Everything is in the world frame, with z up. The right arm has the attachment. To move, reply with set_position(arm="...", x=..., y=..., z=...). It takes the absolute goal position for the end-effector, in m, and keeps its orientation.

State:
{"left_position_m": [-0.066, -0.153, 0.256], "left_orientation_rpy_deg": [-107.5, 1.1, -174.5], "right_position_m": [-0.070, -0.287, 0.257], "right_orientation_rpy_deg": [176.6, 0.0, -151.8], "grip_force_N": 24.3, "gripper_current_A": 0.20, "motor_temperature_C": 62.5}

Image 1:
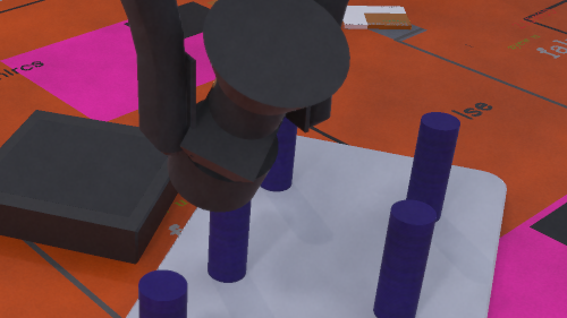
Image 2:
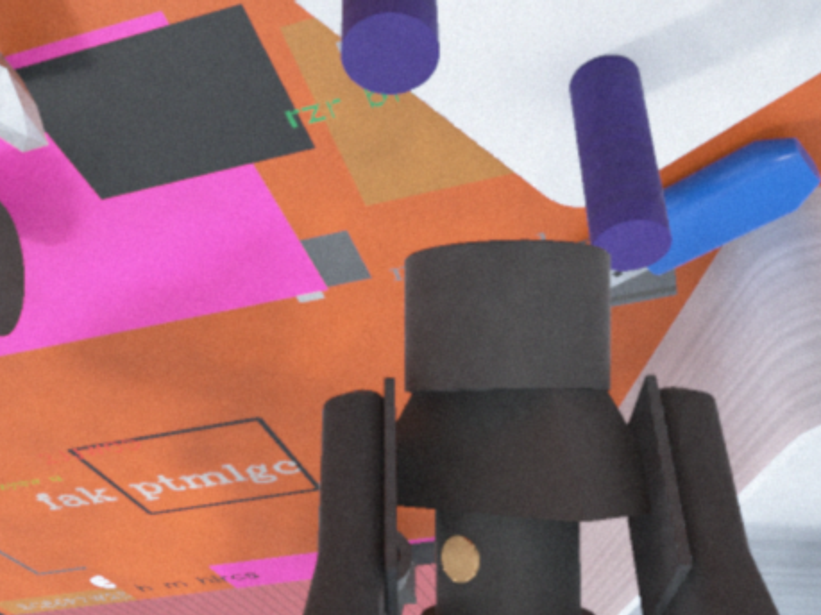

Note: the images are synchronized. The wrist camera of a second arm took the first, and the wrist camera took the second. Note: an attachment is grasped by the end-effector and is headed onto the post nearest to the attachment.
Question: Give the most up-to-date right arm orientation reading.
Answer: [176.6, 0.0, -151.8]
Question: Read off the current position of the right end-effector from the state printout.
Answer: [-0.070, -0.287, 0.257]
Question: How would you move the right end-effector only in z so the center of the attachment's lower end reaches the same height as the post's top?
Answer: set_position(arm="right", x=-0.070, y=-0.287, z=0.227)
